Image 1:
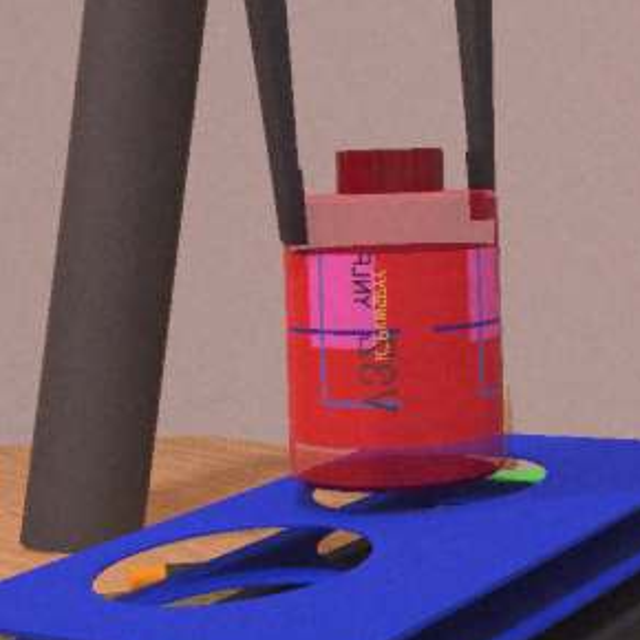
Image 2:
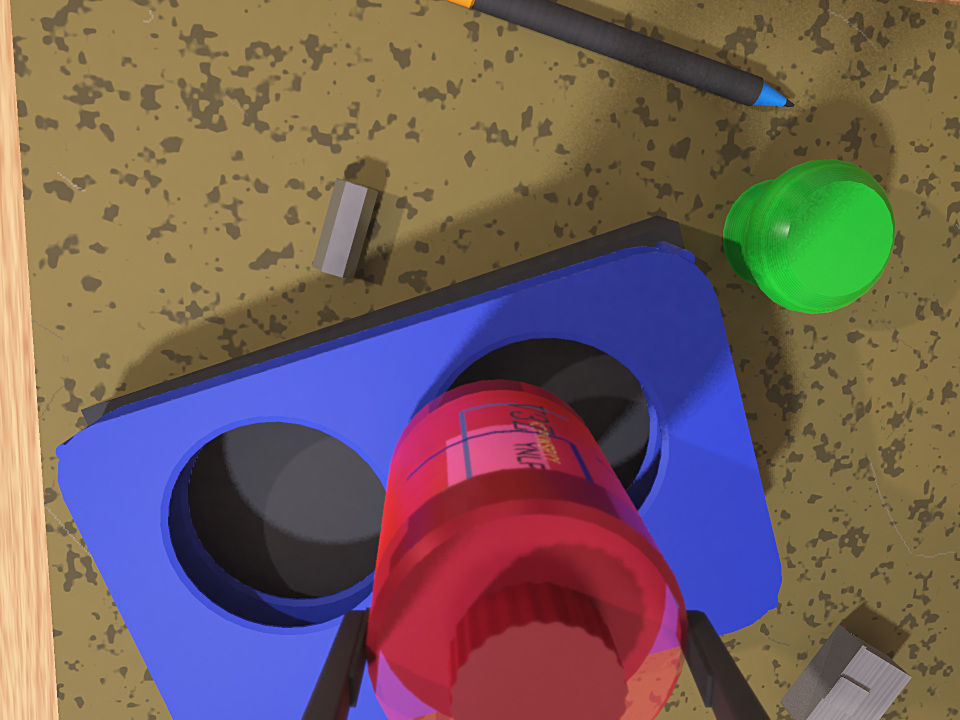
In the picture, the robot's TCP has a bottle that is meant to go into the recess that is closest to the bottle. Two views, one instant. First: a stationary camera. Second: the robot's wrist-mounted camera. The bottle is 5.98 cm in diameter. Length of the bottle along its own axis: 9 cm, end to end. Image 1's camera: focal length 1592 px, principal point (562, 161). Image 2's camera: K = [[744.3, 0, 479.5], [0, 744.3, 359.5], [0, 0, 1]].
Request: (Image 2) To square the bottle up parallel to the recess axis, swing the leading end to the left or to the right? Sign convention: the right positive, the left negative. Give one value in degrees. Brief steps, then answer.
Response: Leading end at (495, 478)
50 mm back along its center line: (513, 572)
If it were straight, that would be at (499, 572)
The difference has a component of 14.1 px to the right
At about 4.58 px/mm, that's 14.1 / 4.58 = 3.1 mm
Its rear end leans asin(3.1 / 50) = 4° that way, so its leading end points to the left
Answer: 4
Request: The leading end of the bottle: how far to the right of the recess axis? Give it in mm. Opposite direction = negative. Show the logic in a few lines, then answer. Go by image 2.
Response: Leading end at (495, 478), recess at (545, 452)
Gap along the axis ≈ 5.6 mm
Pushed straight in, it lands at (494, 470)
Its miss has a component of 52.6 px to the left
Scale that way ≈ 3.46 px/mm
Offset = 52.6 / 3.46 = 15.2 mm
Answer: -15.2
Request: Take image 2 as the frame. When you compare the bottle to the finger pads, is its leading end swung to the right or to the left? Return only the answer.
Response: Left
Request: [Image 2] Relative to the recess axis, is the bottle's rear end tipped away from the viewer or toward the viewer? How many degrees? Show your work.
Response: If it were straight, the bottle would be seen about 24° from end-on
It's seen about 24° from end-on
Its rear end leans 24 - 24 = 0°
Answer: 0 deg
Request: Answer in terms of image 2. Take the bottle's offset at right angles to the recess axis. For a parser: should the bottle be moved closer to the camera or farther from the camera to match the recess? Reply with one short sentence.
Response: It should be moved closer to the camera.
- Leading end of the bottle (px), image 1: (398, 472)
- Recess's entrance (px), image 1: (429, 478)
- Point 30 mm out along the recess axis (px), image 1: (421, 375)
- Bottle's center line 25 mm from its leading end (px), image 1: (396, 382)
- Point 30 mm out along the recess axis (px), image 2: (555, 497)
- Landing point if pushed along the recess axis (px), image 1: (400, 492)
